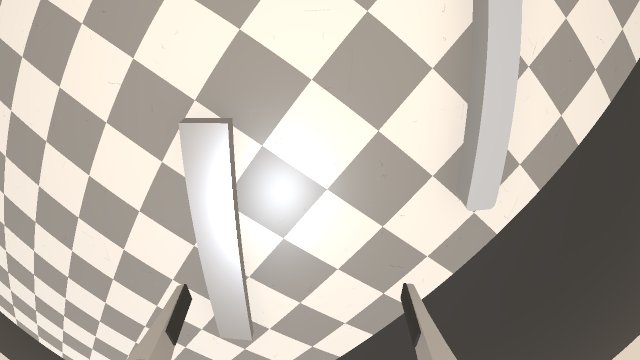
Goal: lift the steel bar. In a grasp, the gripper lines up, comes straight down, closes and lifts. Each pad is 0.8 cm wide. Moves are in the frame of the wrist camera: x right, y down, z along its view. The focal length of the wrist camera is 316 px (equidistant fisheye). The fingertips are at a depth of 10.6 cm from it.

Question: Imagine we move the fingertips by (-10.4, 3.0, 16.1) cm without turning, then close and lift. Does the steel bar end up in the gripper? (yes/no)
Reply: no
